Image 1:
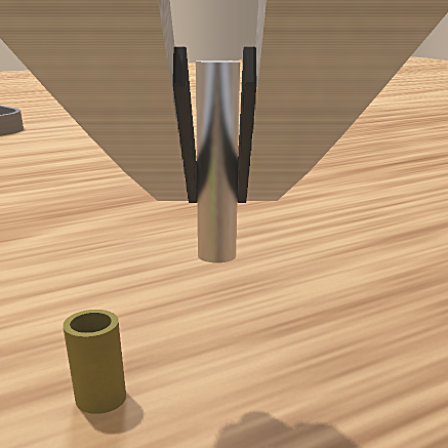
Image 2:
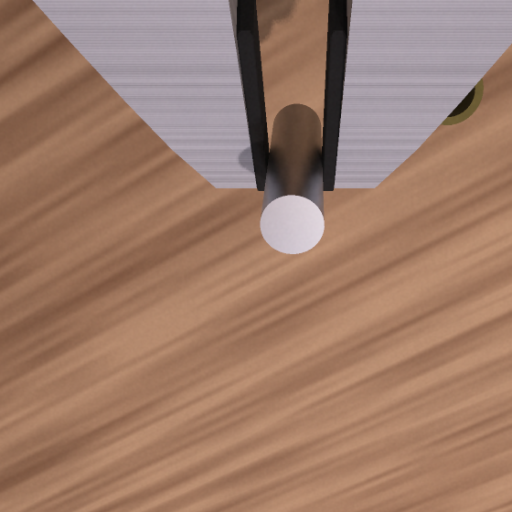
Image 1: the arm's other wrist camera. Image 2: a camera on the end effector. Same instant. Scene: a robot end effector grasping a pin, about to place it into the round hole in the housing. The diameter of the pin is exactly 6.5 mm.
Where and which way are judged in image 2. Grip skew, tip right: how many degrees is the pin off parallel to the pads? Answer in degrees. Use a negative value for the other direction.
1
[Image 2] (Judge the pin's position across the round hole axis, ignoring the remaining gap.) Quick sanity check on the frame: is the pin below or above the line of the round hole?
Below
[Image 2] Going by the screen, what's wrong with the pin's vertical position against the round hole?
It's low
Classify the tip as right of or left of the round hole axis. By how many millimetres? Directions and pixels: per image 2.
left, 22.3 mm
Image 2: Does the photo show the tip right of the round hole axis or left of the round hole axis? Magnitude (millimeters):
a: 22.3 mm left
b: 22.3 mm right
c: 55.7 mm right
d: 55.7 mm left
a
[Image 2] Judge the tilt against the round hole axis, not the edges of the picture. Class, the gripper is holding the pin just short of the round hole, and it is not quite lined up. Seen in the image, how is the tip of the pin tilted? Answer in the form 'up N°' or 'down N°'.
up 3°
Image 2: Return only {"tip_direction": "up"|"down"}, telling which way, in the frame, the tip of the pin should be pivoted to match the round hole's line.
{"tip_direction": "down"}
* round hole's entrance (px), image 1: (90, 322)
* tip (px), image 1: (216, 256)
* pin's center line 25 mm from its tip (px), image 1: (217, 96)
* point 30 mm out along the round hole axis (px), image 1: (67, 148)
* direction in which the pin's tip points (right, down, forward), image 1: [-0.01, 0.89, 0.45]
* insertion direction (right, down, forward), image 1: [0.00, 0.86, 0.50]
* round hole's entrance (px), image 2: (450, 92)
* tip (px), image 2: (297, 128)
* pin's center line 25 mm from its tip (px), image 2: (293, 205)
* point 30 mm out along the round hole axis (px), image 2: (495, 154)
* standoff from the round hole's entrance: 11.8 mm
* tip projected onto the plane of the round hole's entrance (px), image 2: (297, 106)
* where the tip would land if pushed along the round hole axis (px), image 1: (217, 317)
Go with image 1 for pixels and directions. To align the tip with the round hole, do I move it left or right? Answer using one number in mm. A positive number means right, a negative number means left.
-22.4
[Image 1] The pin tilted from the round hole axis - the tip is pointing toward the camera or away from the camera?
toward
